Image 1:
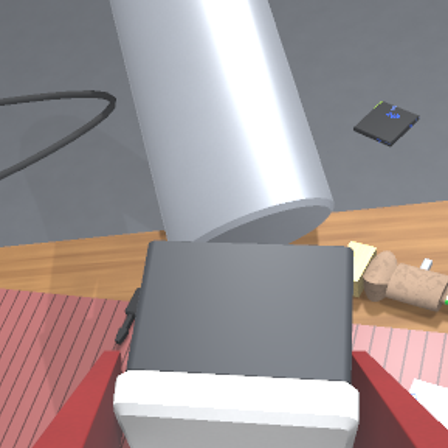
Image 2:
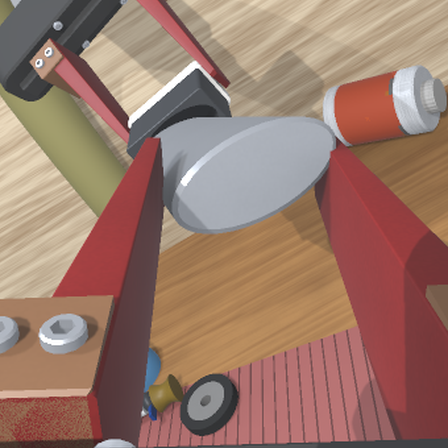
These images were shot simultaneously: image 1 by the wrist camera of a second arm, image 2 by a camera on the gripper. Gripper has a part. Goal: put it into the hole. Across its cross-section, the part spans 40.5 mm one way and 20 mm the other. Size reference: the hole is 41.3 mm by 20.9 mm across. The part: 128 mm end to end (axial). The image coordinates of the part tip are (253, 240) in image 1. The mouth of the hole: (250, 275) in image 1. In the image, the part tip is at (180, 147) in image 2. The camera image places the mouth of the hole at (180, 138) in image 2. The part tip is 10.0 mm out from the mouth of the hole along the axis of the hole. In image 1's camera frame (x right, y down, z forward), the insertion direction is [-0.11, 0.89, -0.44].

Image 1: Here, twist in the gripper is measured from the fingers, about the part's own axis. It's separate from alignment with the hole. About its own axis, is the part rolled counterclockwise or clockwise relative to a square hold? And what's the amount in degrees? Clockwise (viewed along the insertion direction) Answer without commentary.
counterclockwise, 25°
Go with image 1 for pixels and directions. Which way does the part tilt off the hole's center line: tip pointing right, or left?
right
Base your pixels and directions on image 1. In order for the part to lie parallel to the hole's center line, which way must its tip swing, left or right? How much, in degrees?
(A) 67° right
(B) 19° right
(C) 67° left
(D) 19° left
D
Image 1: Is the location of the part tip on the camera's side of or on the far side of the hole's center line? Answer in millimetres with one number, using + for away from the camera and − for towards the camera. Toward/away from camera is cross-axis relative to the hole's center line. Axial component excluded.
0.0
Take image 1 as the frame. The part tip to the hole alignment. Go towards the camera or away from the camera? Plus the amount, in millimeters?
0.0 mm
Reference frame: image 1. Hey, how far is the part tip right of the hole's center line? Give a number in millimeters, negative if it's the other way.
-0.3
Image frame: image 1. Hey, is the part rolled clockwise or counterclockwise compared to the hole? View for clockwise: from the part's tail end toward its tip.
clockwise
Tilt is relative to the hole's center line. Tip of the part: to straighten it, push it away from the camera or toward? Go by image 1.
Toward
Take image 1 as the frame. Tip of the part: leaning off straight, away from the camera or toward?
Away
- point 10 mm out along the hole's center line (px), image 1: (254, 240)
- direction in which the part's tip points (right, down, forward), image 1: [0.22, 0.93, -0.30]
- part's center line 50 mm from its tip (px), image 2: (199, 154)
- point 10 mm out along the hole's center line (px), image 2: (180, 147)
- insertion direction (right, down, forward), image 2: [-0.05, -0.43, 0.90]
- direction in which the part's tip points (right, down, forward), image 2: [-0.18, -0.09, 0.98]
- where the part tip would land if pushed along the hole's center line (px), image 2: (180, 138)
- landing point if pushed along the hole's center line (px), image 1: (249, 275)
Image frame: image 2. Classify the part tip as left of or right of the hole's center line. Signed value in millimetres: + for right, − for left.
+0.2
